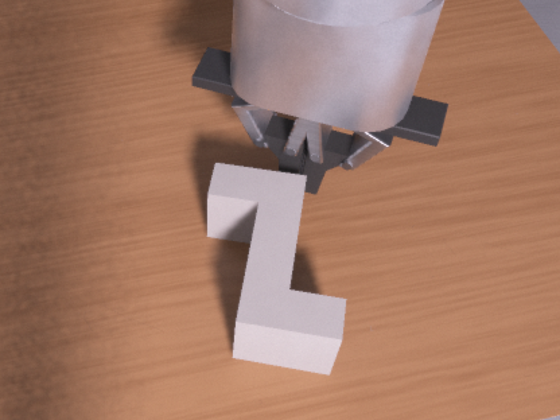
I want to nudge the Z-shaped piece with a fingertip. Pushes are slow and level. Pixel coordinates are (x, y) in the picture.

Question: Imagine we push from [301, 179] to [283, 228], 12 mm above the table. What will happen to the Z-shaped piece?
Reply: It slides along with almost no turn.
